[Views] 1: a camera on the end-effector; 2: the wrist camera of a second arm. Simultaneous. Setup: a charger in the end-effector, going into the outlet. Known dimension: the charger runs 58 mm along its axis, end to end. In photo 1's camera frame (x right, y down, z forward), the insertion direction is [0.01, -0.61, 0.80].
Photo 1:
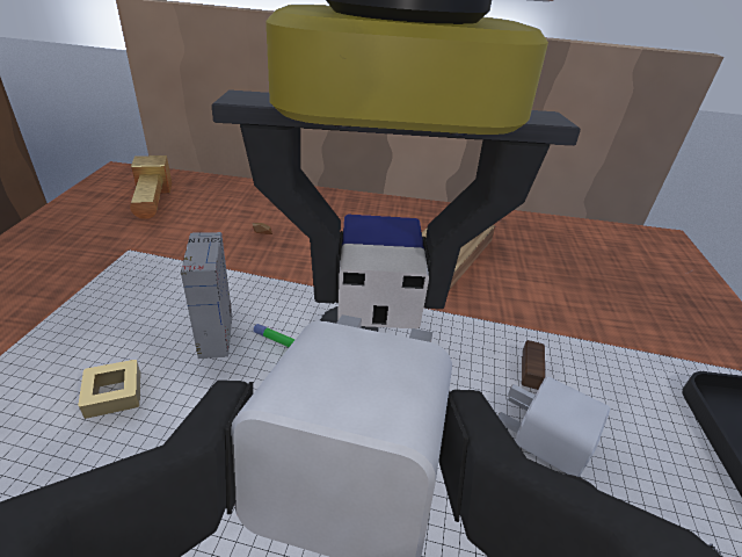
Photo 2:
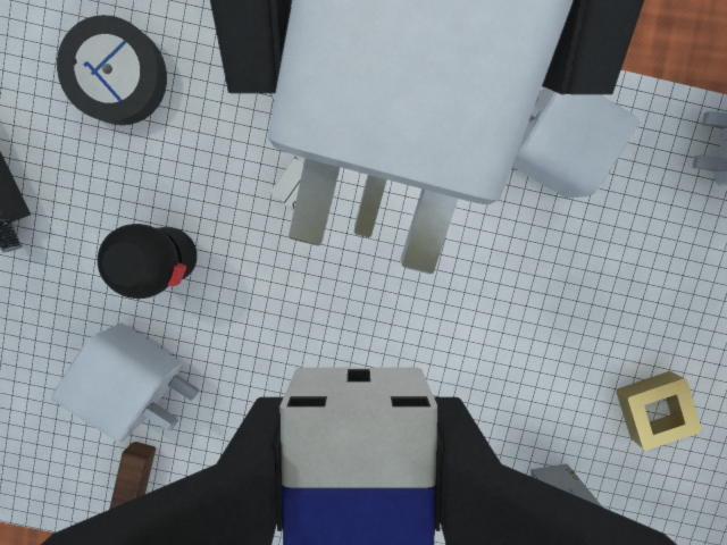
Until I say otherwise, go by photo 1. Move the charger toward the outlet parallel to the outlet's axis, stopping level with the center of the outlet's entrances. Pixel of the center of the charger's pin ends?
(381,287)
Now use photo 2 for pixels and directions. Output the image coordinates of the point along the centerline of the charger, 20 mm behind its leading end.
(387,146)
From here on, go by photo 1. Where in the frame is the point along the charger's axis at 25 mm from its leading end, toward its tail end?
(363,402)
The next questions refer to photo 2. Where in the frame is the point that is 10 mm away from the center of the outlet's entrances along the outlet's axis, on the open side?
(358,344)
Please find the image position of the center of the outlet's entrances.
(358,385)
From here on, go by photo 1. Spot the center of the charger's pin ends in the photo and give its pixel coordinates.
(383,354)
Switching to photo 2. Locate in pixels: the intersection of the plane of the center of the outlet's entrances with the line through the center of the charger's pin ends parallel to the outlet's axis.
(361,395)
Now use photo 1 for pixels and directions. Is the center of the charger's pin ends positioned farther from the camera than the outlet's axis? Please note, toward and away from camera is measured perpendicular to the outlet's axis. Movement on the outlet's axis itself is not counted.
no
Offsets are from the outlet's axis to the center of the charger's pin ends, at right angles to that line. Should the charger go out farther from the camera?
Yes
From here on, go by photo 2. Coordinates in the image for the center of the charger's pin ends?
(361,241)
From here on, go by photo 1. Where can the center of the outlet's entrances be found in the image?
(381,300)
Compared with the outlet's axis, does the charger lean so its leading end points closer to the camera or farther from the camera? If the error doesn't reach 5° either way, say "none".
farther
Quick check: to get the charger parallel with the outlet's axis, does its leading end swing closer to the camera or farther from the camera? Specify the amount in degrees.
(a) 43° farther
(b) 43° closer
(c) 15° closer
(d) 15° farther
c
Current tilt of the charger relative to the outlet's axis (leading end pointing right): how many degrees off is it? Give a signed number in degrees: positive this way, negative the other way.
13
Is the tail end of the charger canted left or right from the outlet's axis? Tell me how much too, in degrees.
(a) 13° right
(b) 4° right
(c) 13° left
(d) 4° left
c
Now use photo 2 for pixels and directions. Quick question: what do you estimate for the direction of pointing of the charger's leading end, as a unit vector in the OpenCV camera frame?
[-0.25, 0.91, 0.33]
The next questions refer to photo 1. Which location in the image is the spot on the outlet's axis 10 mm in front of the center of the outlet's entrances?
(382,318)
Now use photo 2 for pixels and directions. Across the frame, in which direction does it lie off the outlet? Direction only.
right
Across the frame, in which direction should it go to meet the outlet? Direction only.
left
